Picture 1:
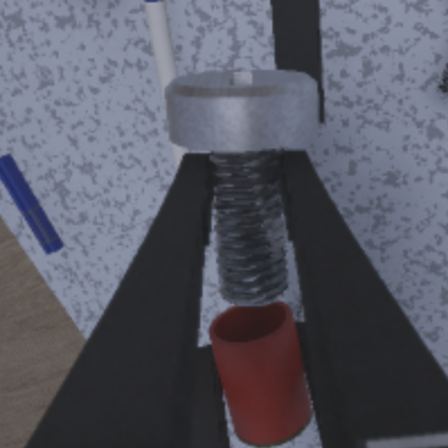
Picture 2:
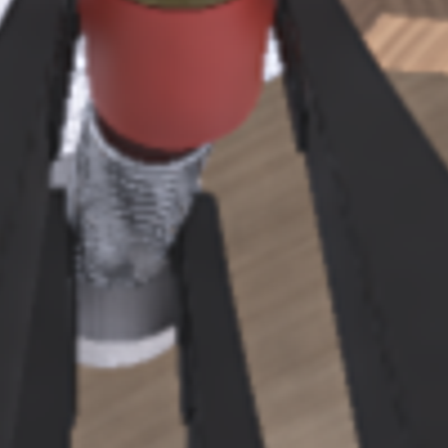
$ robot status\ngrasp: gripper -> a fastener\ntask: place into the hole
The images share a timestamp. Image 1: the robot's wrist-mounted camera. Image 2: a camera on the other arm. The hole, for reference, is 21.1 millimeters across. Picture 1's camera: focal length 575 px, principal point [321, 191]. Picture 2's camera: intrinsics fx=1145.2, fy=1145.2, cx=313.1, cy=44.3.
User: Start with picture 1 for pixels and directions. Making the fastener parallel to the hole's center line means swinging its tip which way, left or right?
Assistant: right
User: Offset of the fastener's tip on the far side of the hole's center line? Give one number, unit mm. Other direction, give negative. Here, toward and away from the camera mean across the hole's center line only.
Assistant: -1.1
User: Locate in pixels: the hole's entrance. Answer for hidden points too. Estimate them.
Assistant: [250, 321]
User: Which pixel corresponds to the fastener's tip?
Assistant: [254, 290]
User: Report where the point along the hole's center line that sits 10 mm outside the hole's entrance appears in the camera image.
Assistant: [243, 290]
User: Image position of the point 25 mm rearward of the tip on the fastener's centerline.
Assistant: [249, 207]
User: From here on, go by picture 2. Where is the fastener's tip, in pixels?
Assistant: [153, 110]
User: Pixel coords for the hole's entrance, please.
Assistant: [175, 70]
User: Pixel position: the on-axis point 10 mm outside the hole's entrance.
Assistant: [174, 105]
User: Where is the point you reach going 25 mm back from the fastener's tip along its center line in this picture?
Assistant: [131, 187]
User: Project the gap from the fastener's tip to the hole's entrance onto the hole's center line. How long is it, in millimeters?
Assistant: 9.6 mm
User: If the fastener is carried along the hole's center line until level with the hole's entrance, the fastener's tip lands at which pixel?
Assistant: [153, 76]
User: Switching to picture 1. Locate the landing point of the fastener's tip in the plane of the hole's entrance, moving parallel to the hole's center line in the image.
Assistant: [261, 320]
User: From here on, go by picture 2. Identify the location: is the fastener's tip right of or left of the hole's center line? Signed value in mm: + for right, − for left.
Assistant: -3.0
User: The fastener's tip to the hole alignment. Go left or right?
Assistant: right
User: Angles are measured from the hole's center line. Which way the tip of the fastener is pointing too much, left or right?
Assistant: It points too much to the right.
